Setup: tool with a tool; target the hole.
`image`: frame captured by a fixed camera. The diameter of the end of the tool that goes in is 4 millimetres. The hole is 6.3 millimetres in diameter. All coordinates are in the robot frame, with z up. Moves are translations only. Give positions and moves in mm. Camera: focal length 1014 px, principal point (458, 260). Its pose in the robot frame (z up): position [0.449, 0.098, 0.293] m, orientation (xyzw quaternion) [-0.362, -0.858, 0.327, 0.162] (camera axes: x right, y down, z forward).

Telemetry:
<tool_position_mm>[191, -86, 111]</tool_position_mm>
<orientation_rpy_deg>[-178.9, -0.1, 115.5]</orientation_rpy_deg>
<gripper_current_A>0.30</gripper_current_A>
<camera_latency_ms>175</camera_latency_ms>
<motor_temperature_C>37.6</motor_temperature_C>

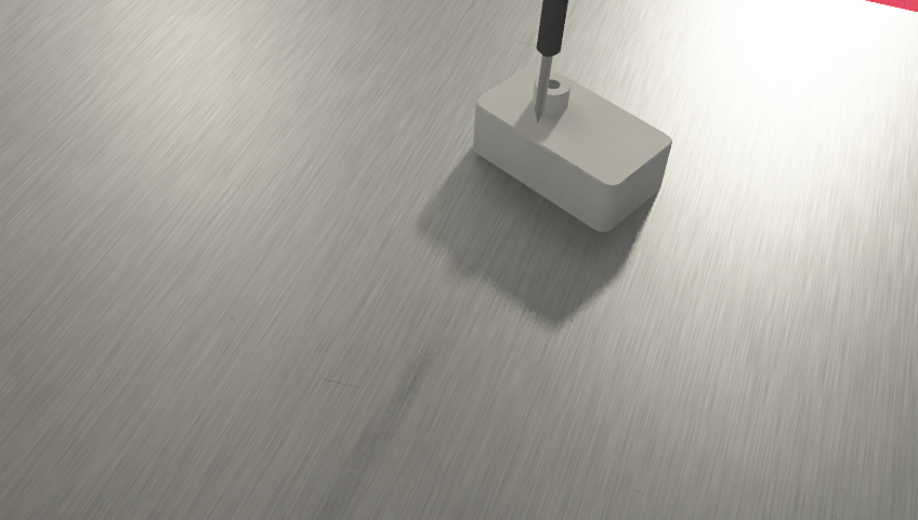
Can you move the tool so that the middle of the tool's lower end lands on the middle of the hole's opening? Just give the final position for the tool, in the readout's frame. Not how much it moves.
[164, -100, 107]

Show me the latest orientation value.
[-178.9, -0.1, 115.5]
